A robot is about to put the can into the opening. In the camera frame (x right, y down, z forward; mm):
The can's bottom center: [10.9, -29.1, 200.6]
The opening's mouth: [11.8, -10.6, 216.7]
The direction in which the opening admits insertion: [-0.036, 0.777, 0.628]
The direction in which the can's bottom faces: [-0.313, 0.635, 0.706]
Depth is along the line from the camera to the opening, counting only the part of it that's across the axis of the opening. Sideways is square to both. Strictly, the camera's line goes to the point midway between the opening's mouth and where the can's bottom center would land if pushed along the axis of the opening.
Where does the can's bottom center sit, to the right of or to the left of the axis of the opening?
left

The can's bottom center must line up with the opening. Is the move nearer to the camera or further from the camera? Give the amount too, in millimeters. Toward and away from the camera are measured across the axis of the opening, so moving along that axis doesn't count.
further, 1 mm

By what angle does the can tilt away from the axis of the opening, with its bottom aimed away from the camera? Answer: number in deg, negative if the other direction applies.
+7

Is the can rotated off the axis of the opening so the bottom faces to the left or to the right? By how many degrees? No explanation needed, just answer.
left, 17 degrees
